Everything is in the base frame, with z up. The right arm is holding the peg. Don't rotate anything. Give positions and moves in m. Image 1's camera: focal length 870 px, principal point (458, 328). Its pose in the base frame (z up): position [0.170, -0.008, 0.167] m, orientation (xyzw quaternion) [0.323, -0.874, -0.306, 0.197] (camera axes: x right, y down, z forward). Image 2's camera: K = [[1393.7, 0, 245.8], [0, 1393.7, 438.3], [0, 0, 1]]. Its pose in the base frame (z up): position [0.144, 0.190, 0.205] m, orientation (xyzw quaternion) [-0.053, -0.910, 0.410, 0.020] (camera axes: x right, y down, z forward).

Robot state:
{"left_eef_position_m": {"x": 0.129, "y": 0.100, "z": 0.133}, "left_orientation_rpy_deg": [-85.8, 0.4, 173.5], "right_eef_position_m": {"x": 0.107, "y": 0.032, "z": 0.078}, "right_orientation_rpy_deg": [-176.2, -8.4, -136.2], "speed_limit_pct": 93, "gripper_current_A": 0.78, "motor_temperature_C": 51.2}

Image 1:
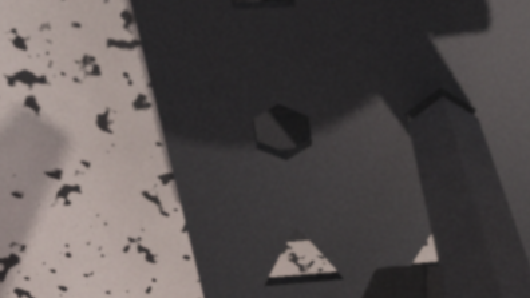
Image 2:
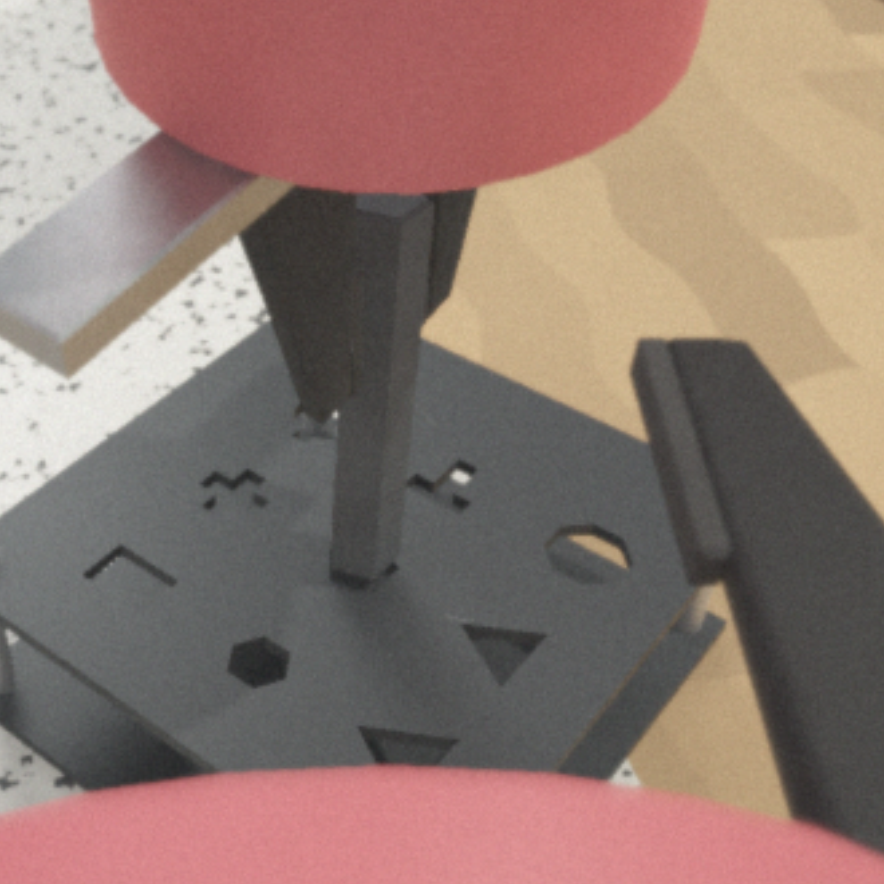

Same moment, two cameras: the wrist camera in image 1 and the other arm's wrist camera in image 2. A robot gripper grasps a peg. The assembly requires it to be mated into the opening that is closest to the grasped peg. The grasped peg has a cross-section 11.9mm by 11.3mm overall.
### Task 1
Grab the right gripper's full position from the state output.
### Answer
{"x": 0.107, "y": 0.032, "z": 0.078}
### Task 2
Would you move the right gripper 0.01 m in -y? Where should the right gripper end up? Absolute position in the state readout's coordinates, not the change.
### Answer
{"x": 0.107, "y": 0.022, "z": 0.078}
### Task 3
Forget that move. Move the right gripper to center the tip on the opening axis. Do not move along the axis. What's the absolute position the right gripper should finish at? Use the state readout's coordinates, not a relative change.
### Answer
{"x": 0.107, "y": 0.032, "z": 0.078}
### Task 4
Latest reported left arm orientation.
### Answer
[-85.8, 0.4, 173.5]
